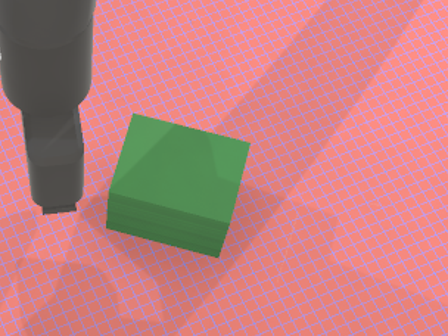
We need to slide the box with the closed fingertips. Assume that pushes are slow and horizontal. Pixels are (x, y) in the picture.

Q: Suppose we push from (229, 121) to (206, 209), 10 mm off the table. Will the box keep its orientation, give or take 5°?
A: No.
